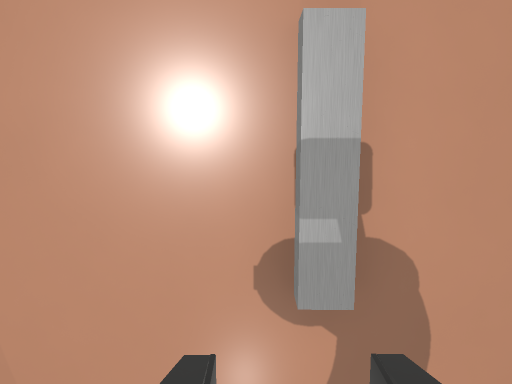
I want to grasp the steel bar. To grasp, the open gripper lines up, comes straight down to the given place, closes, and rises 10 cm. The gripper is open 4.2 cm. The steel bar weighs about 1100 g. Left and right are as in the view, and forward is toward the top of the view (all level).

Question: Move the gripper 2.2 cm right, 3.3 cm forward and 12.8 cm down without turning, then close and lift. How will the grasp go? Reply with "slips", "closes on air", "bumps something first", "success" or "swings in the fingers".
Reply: bumps something first

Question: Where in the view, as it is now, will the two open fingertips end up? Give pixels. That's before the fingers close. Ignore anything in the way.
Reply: [274, 192] and [344, 192]
